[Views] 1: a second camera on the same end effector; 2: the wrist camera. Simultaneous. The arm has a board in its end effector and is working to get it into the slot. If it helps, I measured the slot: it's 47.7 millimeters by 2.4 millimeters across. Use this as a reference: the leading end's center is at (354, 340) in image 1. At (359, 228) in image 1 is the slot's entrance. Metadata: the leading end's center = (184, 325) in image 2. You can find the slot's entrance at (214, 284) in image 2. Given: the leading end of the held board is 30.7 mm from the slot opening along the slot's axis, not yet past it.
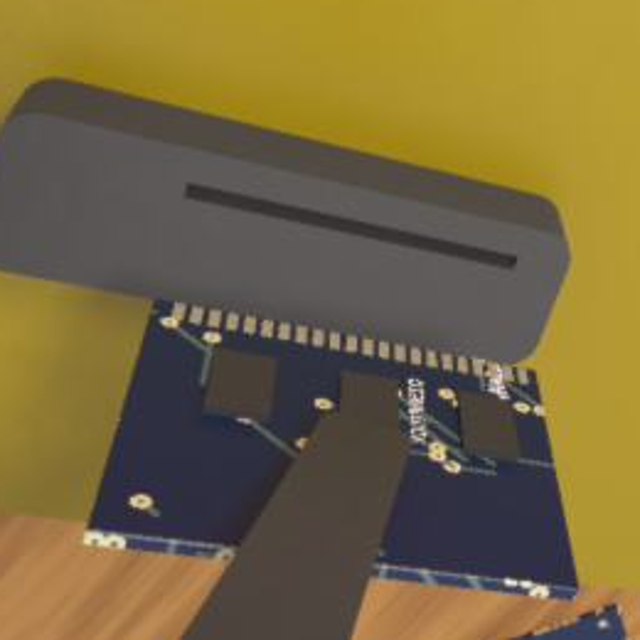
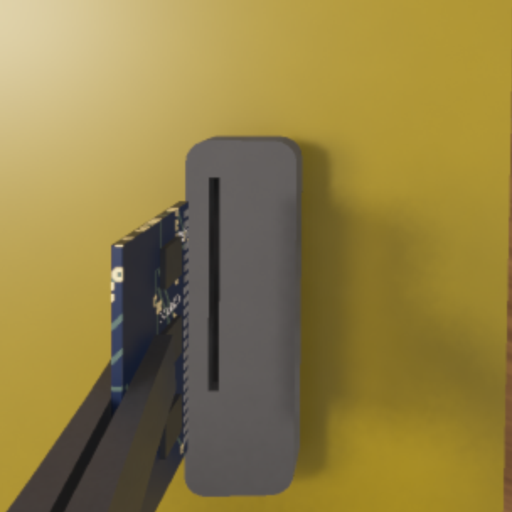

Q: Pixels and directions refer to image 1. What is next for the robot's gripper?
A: It's lined up and straight, so slide it straight in.
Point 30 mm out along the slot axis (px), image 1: (356, 336)
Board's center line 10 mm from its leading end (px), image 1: (353, 385)
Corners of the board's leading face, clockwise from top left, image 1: (158, 298), (532, 368), (528, 379), (155, 309)
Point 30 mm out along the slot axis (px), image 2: (183, 323)
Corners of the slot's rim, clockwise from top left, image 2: (209, 177), (220, 177), (218, 391), (208, 391)
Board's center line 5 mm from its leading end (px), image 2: (177, 333)
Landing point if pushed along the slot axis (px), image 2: (215, 285)
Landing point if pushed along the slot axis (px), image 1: (357, 229)
